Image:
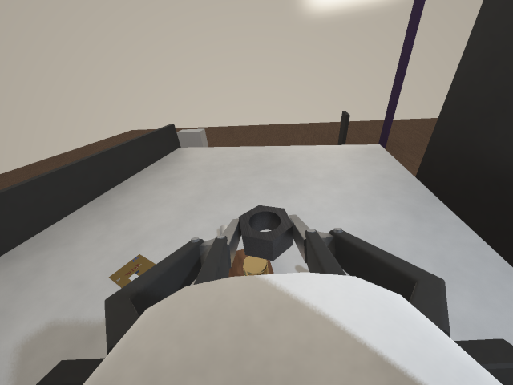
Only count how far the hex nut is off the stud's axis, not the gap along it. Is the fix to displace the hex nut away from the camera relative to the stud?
Yes
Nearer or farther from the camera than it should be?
nearer
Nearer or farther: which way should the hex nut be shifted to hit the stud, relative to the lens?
Farther
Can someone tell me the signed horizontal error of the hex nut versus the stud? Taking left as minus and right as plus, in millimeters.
+11.8 mm
